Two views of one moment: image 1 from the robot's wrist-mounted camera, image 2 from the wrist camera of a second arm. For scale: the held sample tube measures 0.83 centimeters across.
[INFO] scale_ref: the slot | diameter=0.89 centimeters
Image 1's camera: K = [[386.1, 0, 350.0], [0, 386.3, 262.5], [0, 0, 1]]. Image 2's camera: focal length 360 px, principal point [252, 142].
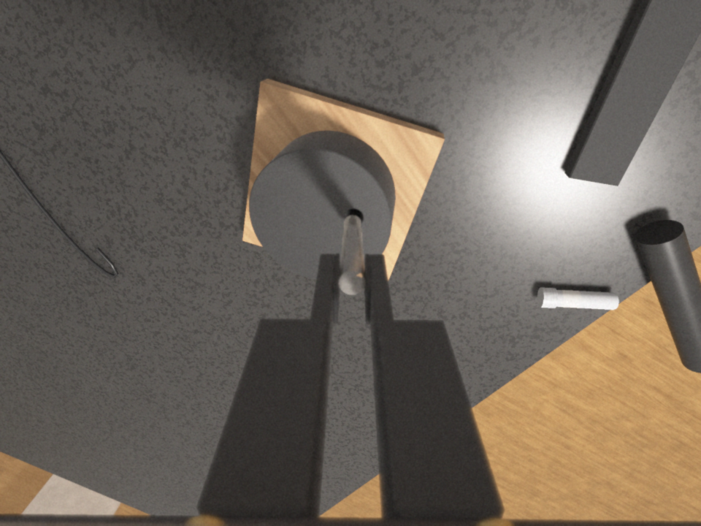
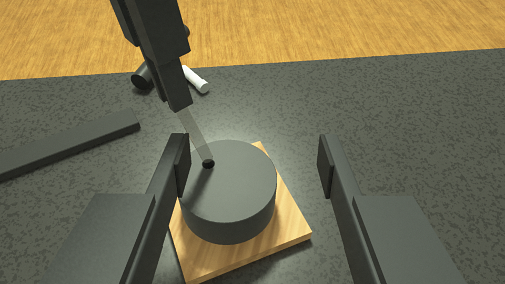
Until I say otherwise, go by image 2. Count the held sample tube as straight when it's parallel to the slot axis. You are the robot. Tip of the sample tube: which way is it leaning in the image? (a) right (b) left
a
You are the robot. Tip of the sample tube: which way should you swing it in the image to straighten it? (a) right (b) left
b
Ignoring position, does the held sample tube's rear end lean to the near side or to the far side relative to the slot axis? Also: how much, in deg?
2.7 degrees to the far side
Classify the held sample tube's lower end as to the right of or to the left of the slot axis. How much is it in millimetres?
0 mm
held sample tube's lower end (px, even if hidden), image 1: [352, 223]
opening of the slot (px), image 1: [354, 217]
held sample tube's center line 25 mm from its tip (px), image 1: [352, 240]
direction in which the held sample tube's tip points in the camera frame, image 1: [0.01, -0.38, 0.93]
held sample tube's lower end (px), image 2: [207, 158]
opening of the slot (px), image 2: [208, 163]
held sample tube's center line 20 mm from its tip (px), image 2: [198, 140]
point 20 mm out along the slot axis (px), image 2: [206, 146]
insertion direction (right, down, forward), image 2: [-0.01, 0.66, 0.76]
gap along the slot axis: 6 mm
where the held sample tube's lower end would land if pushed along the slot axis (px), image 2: [208, 163]
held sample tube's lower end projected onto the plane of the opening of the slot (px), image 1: [354, 217]
